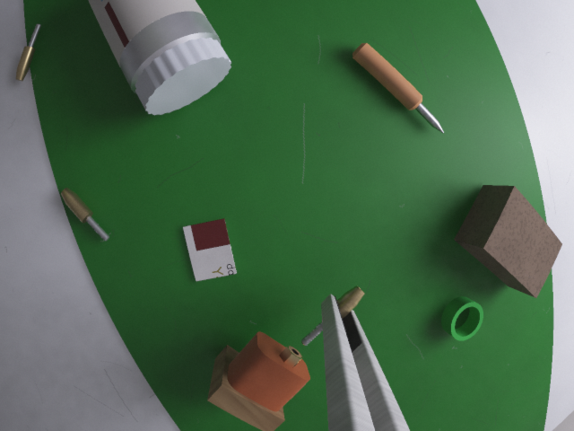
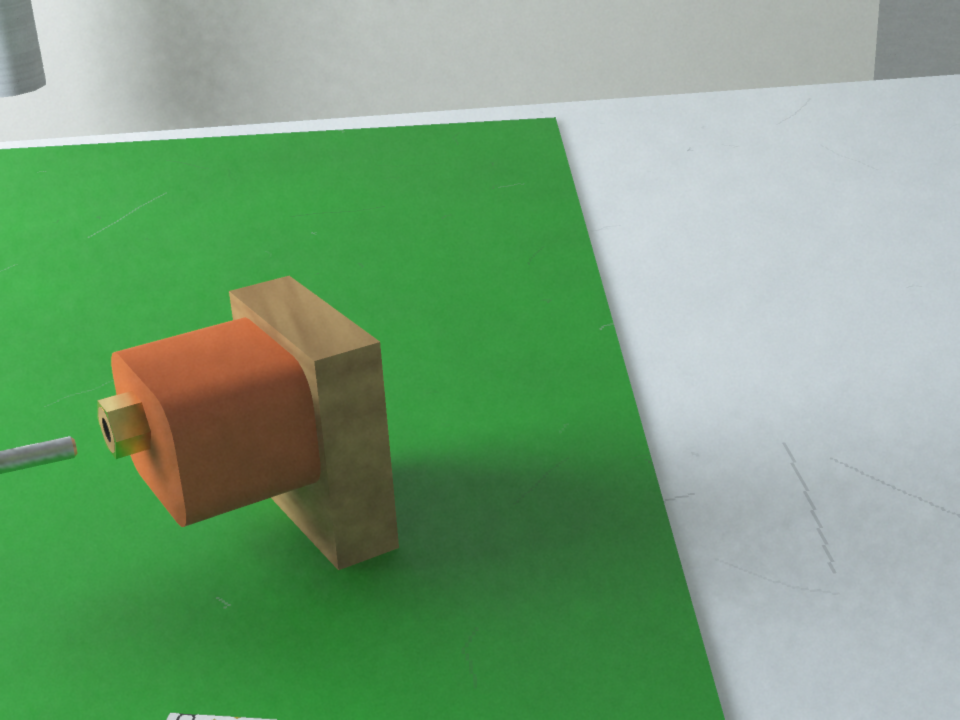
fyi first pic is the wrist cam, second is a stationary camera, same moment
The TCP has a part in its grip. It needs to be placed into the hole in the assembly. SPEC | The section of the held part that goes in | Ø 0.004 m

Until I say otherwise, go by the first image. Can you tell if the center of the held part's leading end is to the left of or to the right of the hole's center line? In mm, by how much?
0.0 mm

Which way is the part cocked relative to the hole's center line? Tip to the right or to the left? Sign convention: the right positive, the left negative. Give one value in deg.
-6.1

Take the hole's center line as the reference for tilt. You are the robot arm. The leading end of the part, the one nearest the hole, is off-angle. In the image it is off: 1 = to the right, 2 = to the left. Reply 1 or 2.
2

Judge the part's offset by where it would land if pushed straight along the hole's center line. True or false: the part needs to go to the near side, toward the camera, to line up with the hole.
True

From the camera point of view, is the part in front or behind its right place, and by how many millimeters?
Behind, 2.1 mm
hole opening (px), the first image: (295, 352)
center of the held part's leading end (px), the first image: (303, 343)
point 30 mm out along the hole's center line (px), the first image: (332, 309)
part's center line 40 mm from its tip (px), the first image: (359, 290)
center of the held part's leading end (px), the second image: (75, 446)
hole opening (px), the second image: (106, 429)
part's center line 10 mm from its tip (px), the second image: (18, 458)
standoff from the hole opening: 5.8 mm
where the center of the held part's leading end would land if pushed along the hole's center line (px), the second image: (106, 437)
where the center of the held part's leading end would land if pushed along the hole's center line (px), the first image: (296, 351)

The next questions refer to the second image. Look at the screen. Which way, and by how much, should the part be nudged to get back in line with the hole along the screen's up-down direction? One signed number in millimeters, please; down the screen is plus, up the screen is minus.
-1.3 mm

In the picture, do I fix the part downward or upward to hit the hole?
Fix it upward in the picture.
